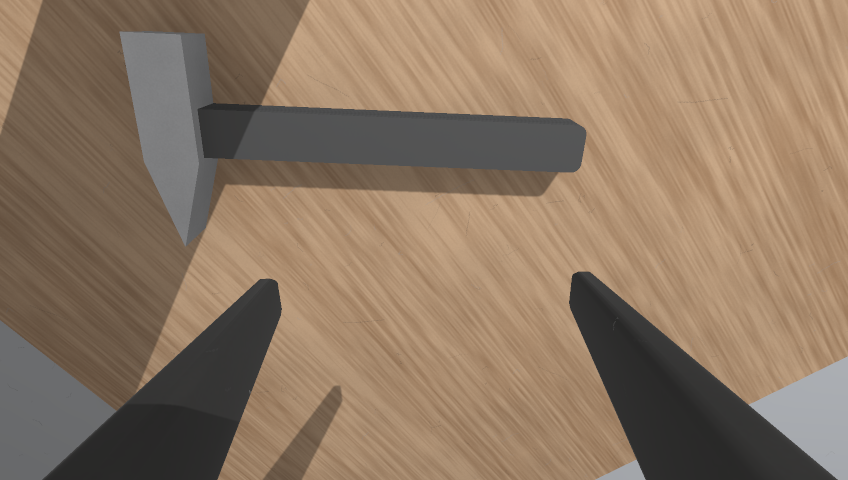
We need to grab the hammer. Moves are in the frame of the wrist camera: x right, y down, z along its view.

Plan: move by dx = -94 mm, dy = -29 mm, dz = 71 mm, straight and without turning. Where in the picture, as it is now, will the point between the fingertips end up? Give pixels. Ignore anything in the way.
[174, 195]

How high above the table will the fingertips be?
47 mm

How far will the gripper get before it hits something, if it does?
All the way

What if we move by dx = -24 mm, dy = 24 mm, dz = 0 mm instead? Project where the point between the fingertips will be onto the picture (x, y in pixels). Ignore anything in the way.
[320, 398]

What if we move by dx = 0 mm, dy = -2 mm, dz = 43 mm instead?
[424, 272]

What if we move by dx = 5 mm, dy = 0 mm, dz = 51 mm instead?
[438, 276]

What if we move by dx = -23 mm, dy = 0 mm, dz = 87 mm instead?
[368, 269]
